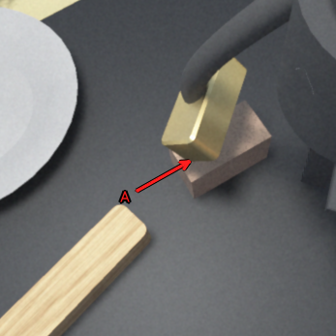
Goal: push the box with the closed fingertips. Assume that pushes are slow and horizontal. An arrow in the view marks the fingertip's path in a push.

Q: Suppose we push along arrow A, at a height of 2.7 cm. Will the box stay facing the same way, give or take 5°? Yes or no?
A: Yes

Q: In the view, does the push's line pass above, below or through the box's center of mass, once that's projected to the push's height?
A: Through it

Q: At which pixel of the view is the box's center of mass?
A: (219, 150)

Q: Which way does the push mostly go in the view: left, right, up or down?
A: right

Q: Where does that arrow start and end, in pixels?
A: From (137, 190) to (188, 161)
